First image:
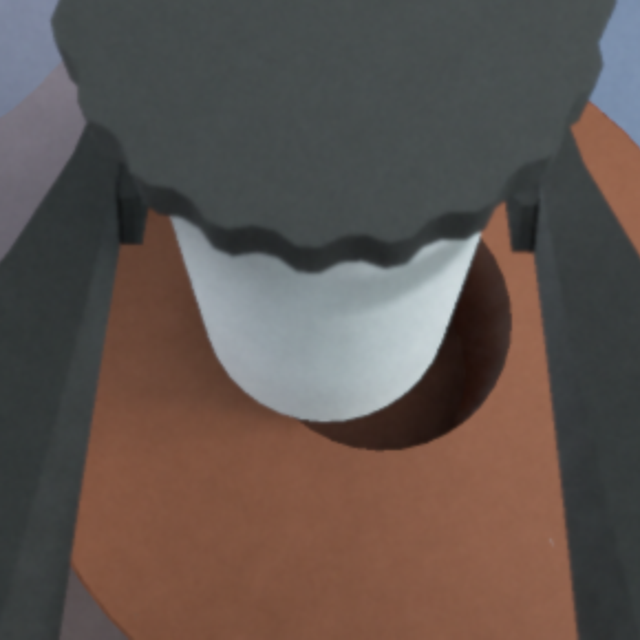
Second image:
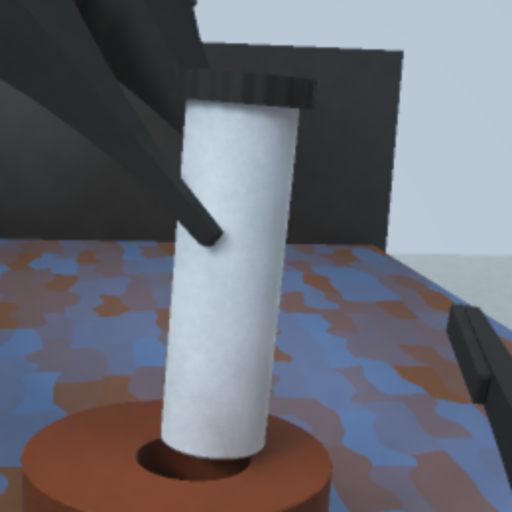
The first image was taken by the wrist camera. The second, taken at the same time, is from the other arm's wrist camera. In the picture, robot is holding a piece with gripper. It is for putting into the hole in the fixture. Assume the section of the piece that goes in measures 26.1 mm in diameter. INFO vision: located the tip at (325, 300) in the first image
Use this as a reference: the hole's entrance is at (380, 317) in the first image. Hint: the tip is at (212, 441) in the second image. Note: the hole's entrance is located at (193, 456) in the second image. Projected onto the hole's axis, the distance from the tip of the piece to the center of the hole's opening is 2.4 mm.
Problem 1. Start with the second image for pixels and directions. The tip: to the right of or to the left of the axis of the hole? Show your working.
Tip at (212, 441), hole at (193, 456)
Gap along the axis ≈ 2.4 mm
Pushed straight in, it lands at (212, 450)
Its miss has a component of 18.2 px to the right
Scale that way ≈ 4.0 px/mm
Offset = 18.2 / 4.0 = 4.6 mm
Answer: right
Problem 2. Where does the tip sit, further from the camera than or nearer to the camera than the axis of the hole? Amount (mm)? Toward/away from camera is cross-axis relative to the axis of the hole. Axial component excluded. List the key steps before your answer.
Tip at (212, 441), hole at (193, 456)
Gap along the axis ≈ 2.4 mm
Pushed straight in, it lands at (212, 450)
Its miss has a component of 6.7 px further from the camera
Scale that way ≈ 1.58 px/mm
Offset = 6.7 / 1.58 = 4.2 mm
Answer: further, 4.2 mm
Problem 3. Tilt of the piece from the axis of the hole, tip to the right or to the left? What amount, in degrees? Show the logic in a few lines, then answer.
Tip at (212, 441)
50 mm back along its center line: (230, 245)
If it were straight, that would be at (220, 245)
The difference has a component of 9.8 px to the right
At about 4.2 px/mm, that's 9.8 / 4.2 = 2.3 mm
Its top leans asin(2.3 / 50) = 3° that way, so its tip points to the left
Answer: left, 3°
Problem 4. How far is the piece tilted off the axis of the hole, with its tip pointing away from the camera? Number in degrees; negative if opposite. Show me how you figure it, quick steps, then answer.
If it were straight, the piece would be seen about 68° from end-on
It's seen about 69° from end-on
Its top leans 69 - 68 = 1° further from the camera, so its tip points nearer to the camera
Answer: -1
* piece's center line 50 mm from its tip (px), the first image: (328, 167)
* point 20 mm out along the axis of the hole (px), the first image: (397, 280)
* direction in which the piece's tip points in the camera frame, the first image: [0.00, 0.32, 0.95]
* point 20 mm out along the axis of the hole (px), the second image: (196, 380)
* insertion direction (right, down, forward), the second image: [-0.04, 0.97, 0.26]
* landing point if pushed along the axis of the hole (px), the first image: (324, 304)
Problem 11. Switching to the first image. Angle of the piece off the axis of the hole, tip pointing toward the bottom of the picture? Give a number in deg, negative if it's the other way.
1
